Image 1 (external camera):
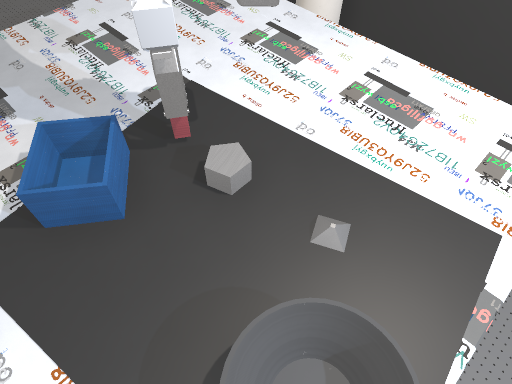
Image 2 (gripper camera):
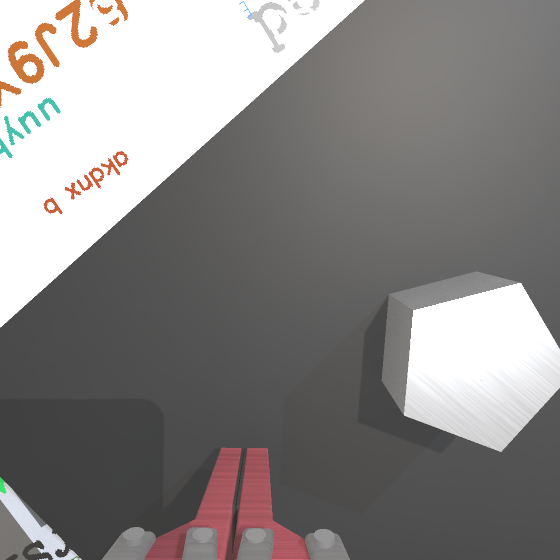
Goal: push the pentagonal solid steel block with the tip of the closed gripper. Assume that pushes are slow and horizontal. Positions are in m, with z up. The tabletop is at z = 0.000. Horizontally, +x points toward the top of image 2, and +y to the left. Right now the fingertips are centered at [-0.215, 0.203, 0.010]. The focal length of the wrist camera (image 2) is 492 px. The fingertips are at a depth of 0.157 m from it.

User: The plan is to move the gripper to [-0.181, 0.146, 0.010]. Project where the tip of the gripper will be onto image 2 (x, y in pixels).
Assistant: [426, 369]

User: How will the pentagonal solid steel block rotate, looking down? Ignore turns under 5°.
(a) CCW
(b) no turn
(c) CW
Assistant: b

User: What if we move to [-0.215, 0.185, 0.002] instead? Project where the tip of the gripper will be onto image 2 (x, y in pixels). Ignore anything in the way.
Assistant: [300, 461]
